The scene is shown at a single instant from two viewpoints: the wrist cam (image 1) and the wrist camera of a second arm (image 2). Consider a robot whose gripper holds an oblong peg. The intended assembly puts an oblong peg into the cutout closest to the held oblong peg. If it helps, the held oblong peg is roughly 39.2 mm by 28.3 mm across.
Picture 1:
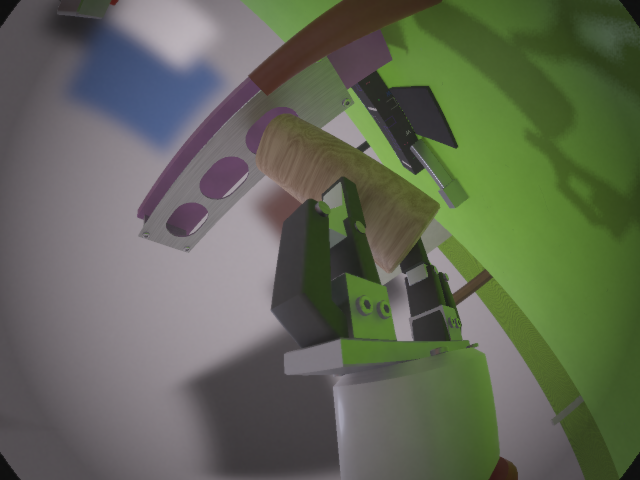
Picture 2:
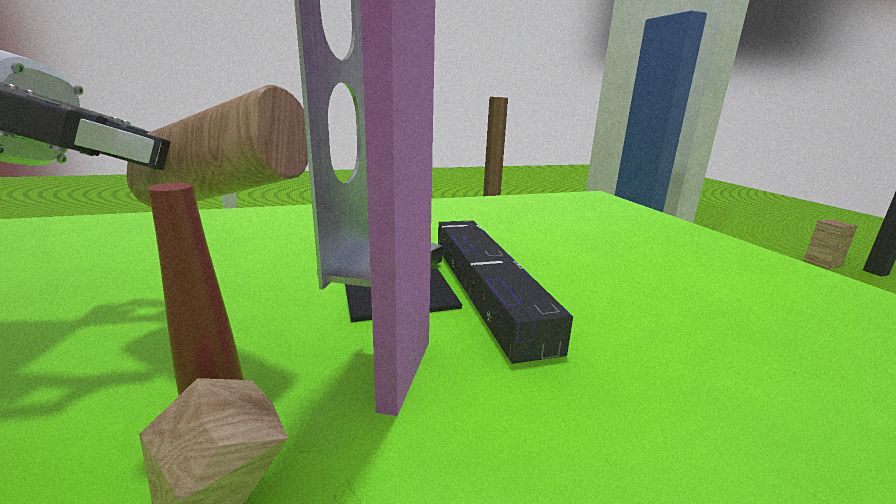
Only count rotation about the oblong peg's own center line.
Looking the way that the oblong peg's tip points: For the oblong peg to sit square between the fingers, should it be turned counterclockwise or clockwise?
clockwise
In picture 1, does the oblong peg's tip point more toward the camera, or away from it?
away
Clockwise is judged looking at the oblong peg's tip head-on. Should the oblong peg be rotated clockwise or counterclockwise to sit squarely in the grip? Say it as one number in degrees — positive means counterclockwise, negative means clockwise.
16
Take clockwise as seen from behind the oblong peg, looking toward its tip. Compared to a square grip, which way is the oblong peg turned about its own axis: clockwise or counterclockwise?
counterclockwise
